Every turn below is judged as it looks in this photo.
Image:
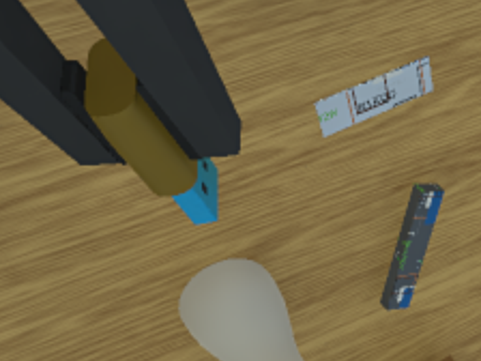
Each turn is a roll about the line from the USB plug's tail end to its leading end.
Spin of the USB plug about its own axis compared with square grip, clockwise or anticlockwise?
anticlockwise

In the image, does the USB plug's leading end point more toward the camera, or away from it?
away
